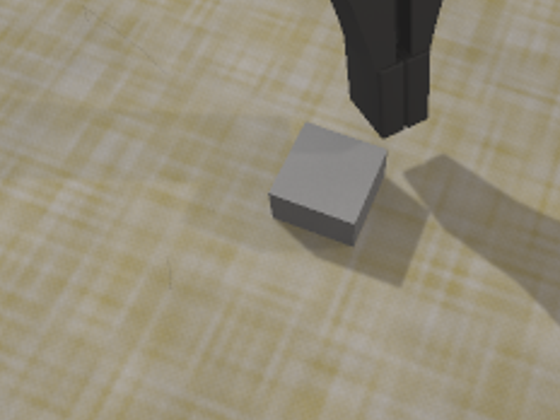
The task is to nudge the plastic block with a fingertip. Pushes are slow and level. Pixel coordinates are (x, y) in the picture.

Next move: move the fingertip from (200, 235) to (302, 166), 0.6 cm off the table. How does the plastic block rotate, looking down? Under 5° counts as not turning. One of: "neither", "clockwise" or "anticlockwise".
clockwise
